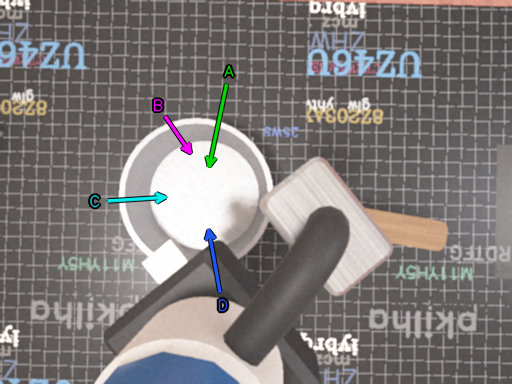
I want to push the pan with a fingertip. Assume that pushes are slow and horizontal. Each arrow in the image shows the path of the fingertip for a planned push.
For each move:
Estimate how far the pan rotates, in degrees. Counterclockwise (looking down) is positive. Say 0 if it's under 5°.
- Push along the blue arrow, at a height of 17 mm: -13
